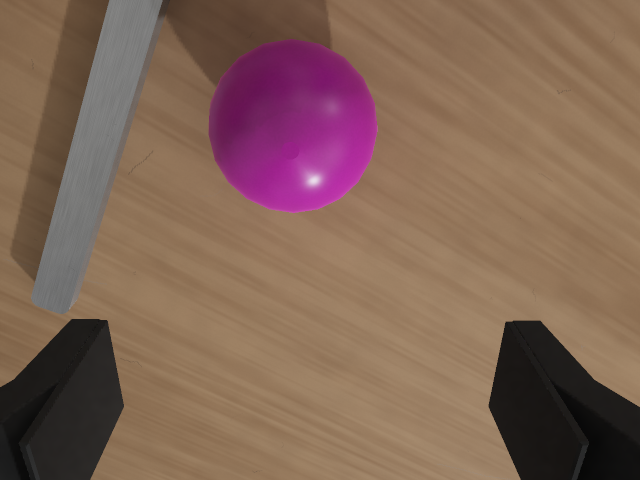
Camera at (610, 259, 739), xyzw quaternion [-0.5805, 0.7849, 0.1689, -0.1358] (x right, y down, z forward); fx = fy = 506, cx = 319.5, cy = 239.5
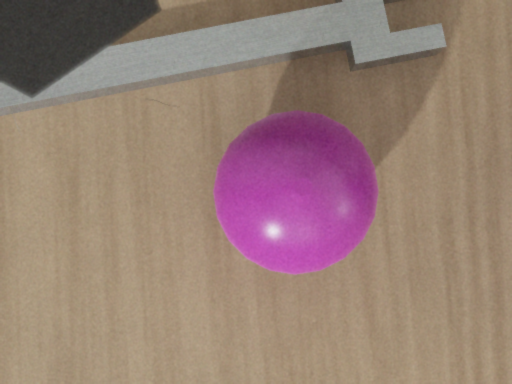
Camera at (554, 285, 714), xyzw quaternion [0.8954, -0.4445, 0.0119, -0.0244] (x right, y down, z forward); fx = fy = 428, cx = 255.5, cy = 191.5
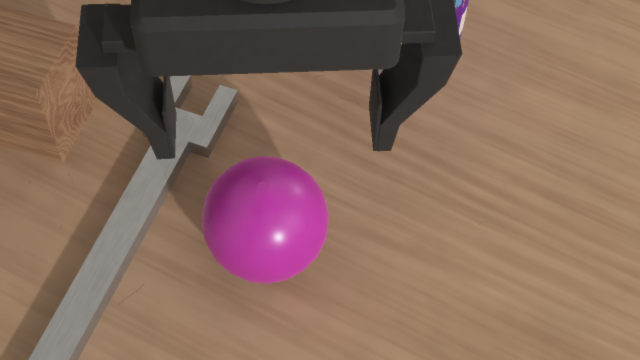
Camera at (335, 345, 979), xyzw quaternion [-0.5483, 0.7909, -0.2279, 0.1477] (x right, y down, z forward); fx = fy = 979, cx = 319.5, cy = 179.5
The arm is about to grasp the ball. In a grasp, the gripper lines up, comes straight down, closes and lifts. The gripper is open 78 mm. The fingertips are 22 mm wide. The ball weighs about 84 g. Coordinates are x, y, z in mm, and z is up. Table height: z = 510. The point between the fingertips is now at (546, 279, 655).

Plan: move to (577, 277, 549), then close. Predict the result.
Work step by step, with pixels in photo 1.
Open fingertips: (183, 114) and (394, 116)
Their height above the table: 39 mm
Way in: clear.
The fingers overlap it by 26 mm from their tips.
Width at the pads: 62 mm
Once gripped, the pads press on it about 10° from head-on.
Weight: about 84 g
Center of mass: (293, 128), 7 mm horizontally from the middle of where it's gripped
The pads can hold that.
Answer: It's held firmly, and lifts cleanly.

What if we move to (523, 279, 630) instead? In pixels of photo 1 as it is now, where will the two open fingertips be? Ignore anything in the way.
(188, 371) and (478, 371)

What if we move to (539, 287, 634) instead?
(128, 338) and (440, 339)

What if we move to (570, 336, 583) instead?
(1, 209) and (242, 211)

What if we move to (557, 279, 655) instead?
(92, 323) and (488, 324)

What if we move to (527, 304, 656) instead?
(52, 462) and (401, 461)

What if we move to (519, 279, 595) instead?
(216, 311) and (448, 312)

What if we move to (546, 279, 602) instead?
(177, 250) and (438, 252)

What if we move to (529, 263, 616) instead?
(243, 309) and (515, 310)
